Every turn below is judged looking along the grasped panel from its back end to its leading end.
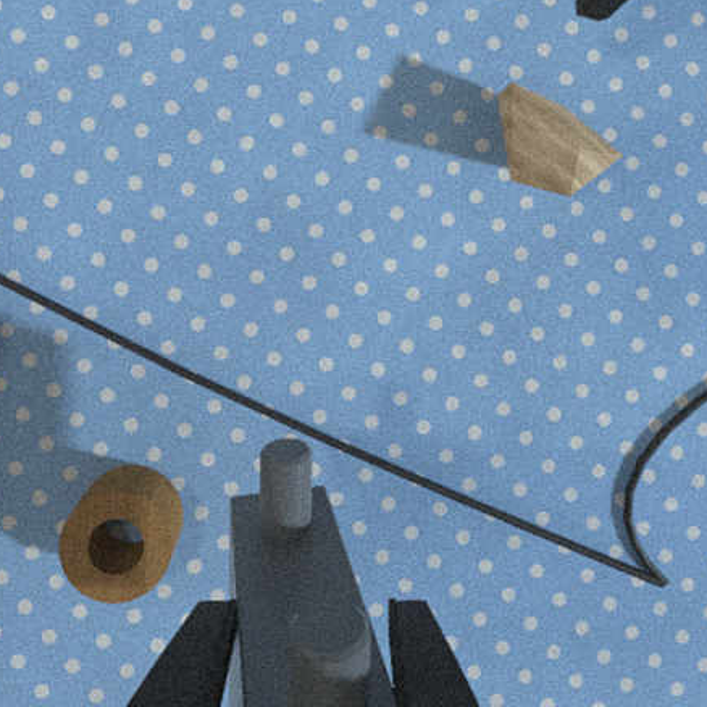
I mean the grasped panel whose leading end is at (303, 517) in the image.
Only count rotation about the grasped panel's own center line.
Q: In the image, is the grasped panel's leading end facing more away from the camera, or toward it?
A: toward
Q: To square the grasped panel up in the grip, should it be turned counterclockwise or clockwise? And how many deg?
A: counterclockwise, 12°
